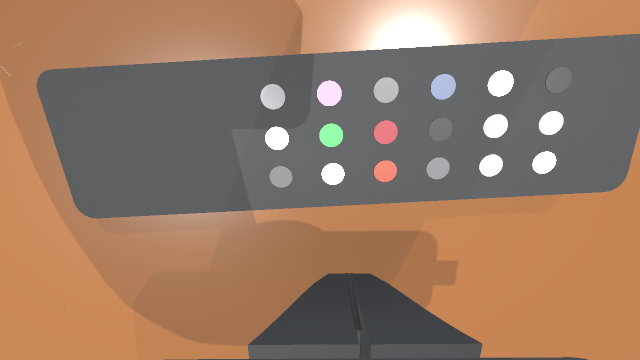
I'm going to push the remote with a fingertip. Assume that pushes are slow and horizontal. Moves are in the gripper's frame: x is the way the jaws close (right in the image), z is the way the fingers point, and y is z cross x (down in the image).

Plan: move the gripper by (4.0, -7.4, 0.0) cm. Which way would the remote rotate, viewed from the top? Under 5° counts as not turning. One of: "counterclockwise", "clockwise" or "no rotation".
counterclockwise
